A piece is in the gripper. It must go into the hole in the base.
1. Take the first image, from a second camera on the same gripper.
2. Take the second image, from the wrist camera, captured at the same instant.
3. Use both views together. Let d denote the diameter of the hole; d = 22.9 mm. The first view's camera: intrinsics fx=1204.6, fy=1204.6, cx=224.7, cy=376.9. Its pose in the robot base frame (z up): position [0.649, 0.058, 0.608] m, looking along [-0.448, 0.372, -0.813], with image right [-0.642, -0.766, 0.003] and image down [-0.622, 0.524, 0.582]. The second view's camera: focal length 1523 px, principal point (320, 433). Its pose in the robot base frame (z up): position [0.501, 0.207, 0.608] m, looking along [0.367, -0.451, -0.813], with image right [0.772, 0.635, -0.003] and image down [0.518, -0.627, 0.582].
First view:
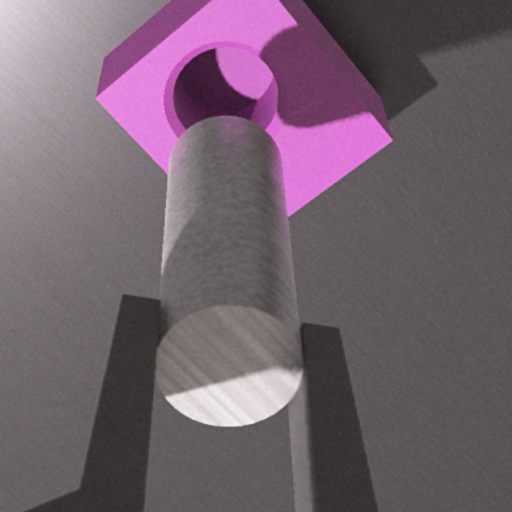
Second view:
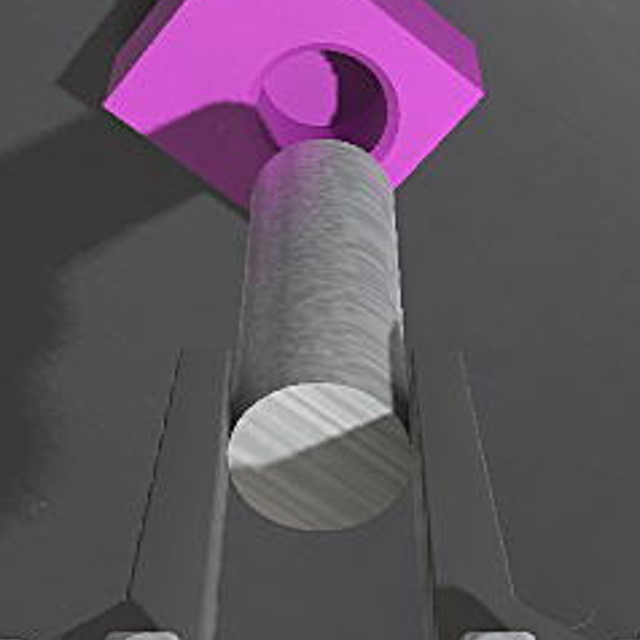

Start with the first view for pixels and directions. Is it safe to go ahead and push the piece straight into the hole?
Yes. It's lined up and straight, so push it straight in.
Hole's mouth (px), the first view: (225, 101)
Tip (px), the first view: (225, 169)
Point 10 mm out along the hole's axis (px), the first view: (225, 120)
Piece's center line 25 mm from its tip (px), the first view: (226, 231)
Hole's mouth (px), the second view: (322, 117)
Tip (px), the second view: (322, 204)
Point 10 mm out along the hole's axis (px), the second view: (322, 141)
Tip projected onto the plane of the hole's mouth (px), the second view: (323, 117)
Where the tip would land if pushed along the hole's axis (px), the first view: (225, 101)
